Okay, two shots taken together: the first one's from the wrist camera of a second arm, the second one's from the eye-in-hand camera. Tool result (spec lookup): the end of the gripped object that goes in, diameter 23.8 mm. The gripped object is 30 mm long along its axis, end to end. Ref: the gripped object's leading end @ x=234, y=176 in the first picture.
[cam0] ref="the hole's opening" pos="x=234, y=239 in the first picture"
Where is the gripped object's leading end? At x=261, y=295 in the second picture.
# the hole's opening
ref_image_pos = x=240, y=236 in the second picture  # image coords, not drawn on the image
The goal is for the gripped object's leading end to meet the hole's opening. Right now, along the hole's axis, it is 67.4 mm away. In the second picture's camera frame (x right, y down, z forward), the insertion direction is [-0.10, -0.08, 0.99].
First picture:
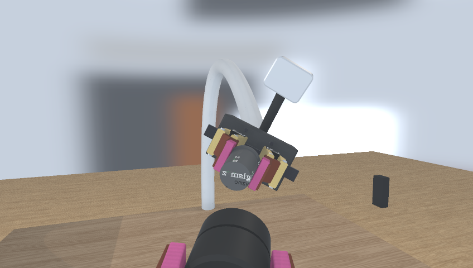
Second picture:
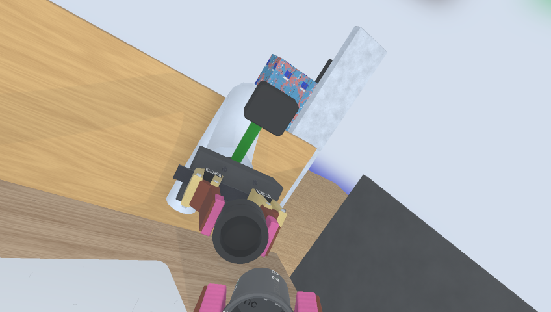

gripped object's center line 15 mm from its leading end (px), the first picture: x=239, y=168
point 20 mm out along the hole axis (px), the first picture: x=239, y=216
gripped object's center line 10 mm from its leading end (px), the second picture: x=260, y=306
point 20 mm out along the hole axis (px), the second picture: x=240, y=248
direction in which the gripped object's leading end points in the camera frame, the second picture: [0.00, -0.01, 1.00]
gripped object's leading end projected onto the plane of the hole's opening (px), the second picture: x=255, y=241
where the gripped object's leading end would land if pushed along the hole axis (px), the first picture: x=216, y=234
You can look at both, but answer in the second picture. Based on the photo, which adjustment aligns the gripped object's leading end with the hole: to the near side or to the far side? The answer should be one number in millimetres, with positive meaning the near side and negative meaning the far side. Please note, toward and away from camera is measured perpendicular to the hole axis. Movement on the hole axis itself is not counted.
3.5
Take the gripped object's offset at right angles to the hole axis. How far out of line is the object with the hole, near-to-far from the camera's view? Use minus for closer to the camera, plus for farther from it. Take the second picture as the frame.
+3.5 mm
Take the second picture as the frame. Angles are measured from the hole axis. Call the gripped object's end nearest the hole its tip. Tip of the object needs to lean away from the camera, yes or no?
No
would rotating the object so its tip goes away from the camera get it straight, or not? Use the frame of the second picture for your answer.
no
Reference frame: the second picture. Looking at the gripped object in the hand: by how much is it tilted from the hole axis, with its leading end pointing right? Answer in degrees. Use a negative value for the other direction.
5
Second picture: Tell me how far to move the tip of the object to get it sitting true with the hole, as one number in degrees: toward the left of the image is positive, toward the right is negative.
5°
